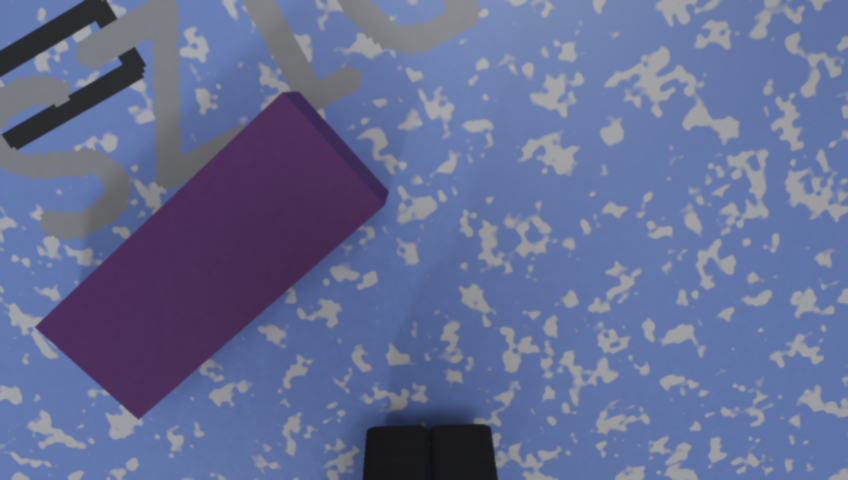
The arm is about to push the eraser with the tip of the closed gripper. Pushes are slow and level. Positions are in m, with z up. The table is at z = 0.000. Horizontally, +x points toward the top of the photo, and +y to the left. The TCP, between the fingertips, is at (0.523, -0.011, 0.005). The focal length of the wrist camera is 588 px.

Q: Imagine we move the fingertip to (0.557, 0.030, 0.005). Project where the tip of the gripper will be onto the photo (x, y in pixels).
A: (161, 267)

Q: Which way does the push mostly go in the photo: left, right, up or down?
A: left

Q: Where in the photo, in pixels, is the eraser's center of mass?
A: (218, 256)

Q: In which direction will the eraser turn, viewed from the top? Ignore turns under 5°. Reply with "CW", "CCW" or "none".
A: CW

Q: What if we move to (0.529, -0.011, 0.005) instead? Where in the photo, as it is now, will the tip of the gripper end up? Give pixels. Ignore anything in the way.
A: (429, 429)
